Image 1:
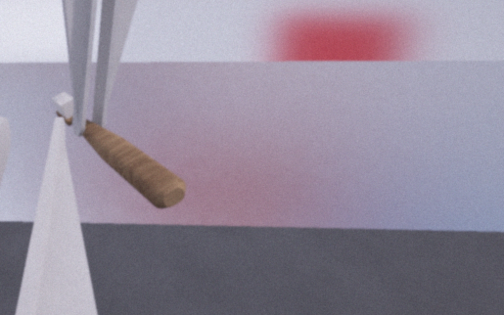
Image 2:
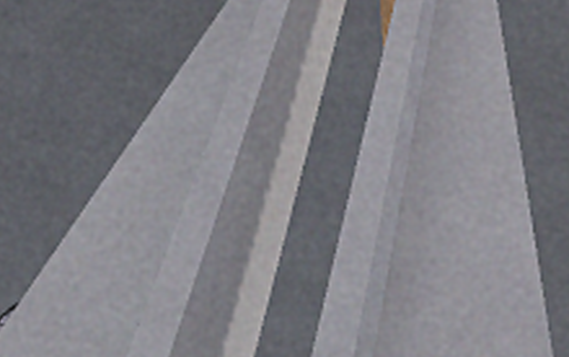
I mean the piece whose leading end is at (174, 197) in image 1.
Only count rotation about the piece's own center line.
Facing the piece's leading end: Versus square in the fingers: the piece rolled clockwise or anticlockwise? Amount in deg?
30° anticlockwise

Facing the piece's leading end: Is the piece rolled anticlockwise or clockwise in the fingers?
Anticlockwise

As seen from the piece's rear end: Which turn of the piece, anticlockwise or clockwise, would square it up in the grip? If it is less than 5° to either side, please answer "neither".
Anticlockwise
